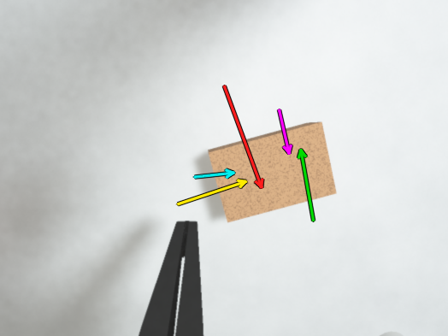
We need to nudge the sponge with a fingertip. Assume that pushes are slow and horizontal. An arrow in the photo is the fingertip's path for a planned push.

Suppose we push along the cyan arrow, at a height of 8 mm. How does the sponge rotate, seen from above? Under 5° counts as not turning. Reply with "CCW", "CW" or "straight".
straight

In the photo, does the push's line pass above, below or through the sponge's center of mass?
Through it

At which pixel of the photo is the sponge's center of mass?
(269, 170)

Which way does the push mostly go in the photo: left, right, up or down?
right

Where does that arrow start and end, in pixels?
From (195, 176) to (233, 172)
